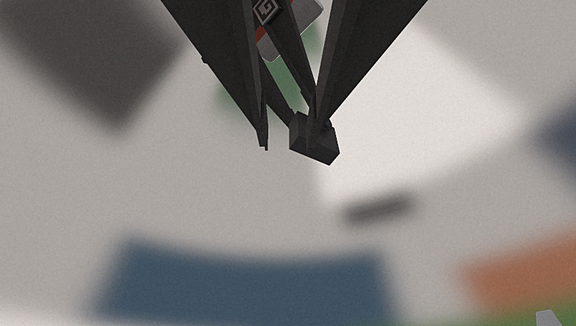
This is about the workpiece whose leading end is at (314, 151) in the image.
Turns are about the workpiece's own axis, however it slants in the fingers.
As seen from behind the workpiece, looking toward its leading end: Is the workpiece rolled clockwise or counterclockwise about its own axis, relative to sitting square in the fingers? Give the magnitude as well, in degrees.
17 deg clockwise

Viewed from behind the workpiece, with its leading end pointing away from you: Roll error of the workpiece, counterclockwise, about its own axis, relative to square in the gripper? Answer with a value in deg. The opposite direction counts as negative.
-17
